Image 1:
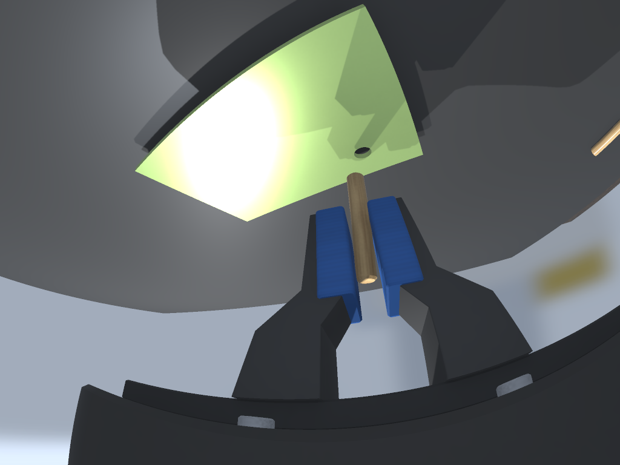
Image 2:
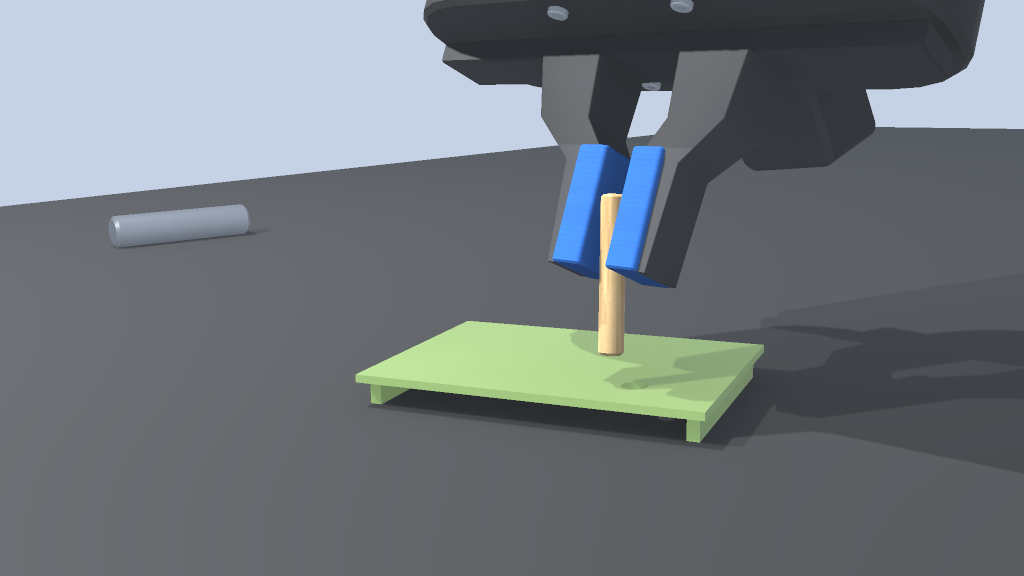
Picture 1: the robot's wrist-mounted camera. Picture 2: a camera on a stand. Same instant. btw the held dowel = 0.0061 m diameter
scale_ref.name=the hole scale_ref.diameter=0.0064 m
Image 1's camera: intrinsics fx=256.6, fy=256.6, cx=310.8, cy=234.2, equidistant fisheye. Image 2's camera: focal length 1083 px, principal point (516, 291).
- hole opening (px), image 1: (362, 152)
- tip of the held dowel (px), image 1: (355, 176)
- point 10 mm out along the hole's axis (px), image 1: (369, 175)
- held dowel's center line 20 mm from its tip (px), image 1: (361, 226)
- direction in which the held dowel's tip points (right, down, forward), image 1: [0.00, -0.88, 0.47]
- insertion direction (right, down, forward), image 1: [-0.11, -0.93, 0.36]
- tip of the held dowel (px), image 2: (610, 355)
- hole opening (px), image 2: (634, 385)
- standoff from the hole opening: 7 mm
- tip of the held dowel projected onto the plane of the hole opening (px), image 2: (611, 385)
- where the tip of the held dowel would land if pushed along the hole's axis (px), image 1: (351, 160)
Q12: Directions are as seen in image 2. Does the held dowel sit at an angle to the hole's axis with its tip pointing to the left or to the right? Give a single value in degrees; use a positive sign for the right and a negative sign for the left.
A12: -1
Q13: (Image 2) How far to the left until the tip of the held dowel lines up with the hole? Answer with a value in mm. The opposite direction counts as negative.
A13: -6
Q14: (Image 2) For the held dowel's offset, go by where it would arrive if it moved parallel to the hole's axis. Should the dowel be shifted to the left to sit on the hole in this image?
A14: No
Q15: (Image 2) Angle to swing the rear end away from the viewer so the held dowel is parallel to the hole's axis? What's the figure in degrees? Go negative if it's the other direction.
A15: -9
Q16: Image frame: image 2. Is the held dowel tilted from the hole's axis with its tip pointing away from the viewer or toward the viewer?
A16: toward
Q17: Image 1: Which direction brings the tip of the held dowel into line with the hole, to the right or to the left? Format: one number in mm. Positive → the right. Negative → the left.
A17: 5
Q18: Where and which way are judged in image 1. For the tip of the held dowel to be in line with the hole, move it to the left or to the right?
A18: right
